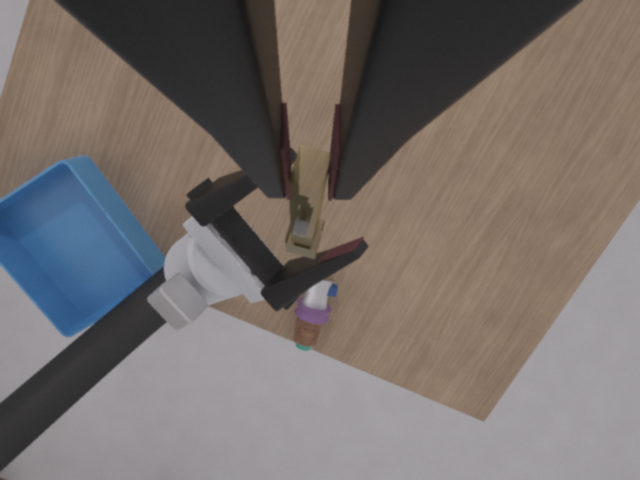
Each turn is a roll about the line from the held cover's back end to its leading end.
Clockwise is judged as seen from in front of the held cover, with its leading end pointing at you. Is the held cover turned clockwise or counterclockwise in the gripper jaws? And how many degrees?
14 degrees counterclockwise

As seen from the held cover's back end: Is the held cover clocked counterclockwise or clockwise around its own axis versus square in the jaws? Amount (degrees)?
14 degrees clockwise

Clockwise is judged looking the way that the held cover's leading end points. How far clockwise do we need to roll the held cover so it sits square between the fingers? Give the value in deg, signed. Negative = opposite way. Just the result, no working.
-14
